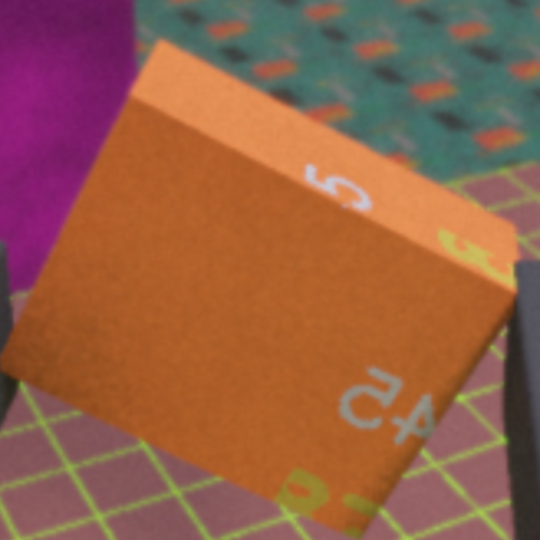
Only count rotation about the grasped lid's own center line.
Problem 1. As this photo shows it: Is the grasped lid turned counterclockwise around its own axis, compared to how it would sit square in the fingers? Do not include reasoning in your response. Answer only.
No
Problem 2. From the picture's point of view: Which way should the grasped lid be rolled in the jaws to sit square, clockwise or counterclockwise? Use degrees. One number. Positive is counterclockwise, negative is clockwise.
27.4
